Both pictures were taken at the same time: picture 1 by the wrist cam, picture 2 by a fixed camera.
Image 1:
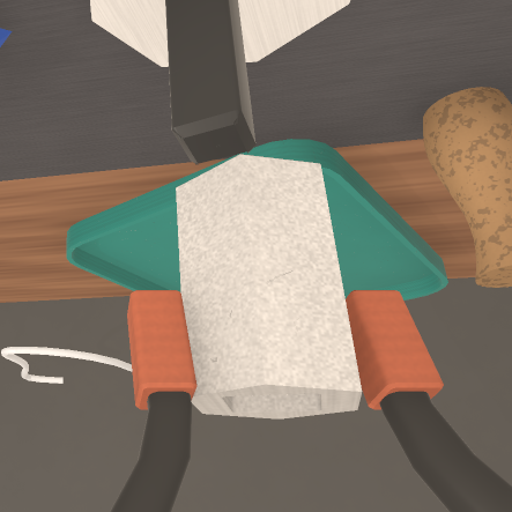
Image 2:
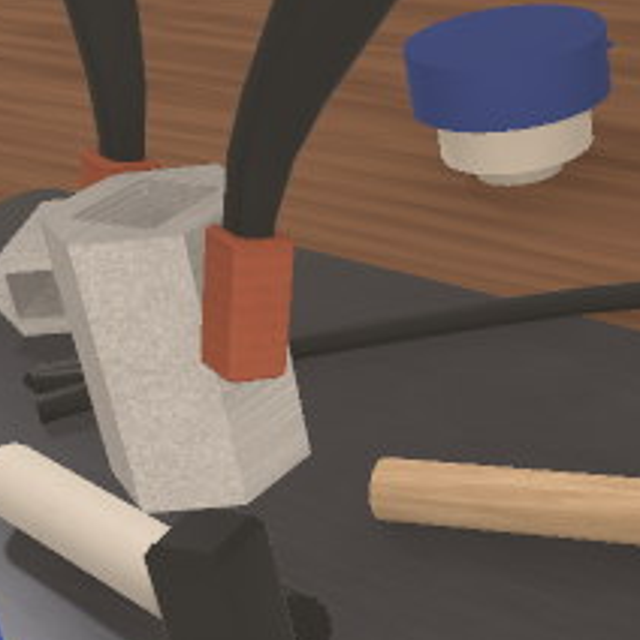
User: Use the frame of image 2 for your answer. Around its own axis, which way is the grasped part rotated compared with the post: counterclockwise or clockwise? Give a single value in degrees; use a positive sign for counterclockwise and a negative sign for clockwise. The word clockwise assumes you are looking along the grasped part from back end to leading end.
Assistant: -7
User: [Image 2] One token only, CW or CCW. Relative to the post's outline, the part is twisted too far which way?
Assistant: CW
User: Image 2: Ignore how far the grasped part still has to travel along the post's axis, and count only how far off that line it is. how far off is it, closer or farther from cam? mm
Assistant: closer, 4 mm
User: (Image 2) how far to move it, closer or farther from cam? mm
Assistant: farther, 4 mm
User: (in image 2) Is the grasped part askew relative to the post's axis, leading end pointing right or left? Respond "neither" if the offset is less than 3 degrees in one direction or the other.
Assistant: neither
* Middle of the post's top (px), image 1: (215, 145)
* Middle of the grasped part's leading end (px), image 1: (249, 194)
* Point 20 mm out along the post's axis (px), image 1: (223, 242)
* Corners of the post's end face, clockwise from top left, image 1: (178, 137), (236, 121), (250, 152), (196, 166)
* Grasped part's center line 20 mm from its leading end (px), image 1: (261, 302)
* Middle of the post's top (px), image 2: (202, 529)
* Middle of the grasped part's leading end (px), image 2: (211, 463)
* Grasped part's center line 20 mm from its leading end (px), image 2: (176, 324)
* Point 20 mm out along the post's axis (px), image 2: (166, 401)
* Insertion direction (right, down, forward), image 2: [0.12, 0.82, 0.57]
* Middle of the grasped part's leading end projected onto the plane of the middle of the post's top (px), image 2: (230, 536)
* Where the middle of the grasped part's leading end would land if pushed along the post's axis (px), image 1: (243, 139)
